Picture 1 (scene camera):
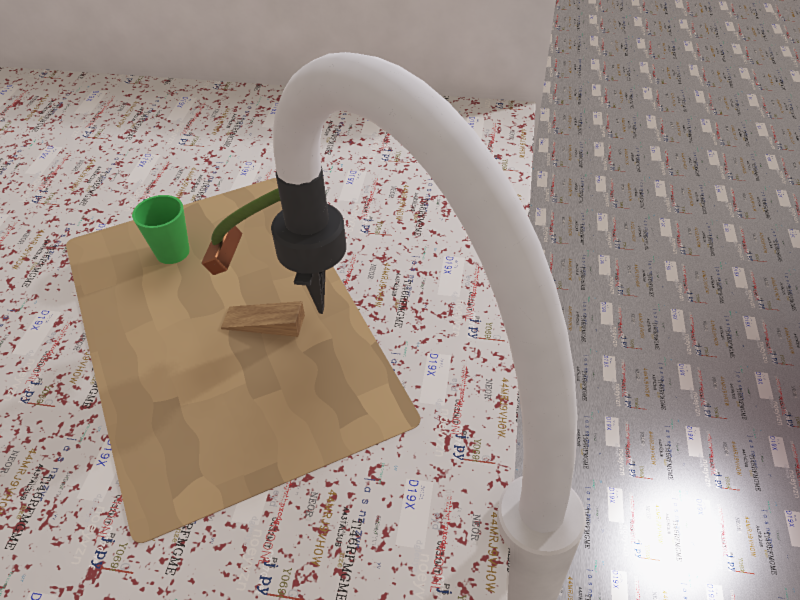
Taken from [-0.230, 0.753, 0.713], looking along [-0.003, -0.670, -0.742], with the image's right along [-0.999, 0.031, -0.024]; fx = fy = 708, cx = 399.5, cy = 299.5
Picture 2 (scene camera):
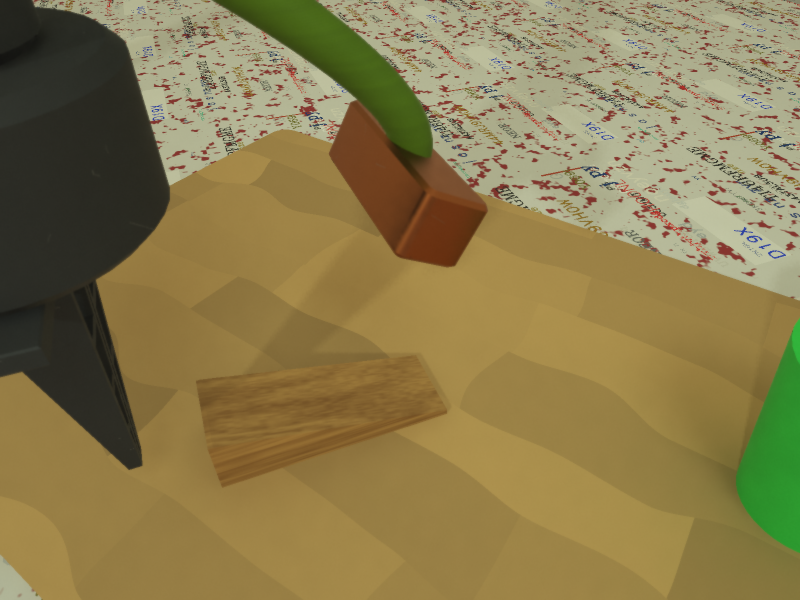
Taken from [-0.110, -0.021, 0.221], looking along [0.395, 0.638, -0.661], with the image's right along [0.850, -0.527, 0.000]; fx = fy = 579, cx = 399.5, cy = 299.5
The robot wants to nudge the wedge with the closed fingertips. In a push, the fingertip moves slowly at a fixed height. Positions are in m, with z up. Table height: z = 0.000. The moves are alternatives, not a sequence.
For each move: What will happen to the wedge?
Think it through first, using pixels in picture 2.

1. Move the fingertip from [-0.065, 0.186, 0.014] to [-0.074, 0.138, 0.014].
Center of mass: [297, 413]
Path: [256, 347] to [278, 422]
Looking along the push, its line passes 0.009 m right of the center of mass.
Pushing on the right turns it counterclockwise.
Answer: It slides, and turns counterclockwise by about 25° (seen from above).

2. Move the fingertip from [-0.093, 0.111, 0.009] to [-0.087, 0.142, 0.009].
Center of mass: [297, 413]
Path: [262, 498] to [248, 437]
Looking along the push, its line passes 0.023 m left of the center of mass.
Pushing on the left turns it clockwise.
Answer: It slides, and turns clockwise by about 20° (seen from above).

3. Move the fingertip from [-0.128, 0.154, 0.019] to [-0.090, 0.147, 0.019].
Center of mass: [297, 413]
Path: [137, 445] to [233, 417]
The line of the push goes through the center of mass.
That leaves almost no lever to turn it.
Answer: It slides along with almost no turn.

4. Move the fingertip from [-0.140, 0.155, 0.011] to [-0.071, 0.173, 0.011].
Center of mass: [297, 413]
Path: [112, 467] to [256, 372]
Looking along the push, its line passes 0.032 m left of the center of mass.
Pushing on the left turns it clockwise.
Answer: It slides, and turns clockwise by about 25° (seen from above).

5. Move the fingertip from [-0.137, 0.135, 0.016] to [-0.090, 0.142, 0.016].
Center of mass: [297, 413]
Path: [127, 494] to [239, 428]
Looking along the push, its line passes 0.004 m left of the center of mass.
That leaves almost no lever to turn it.
Answer: It slides along with almost no turn.
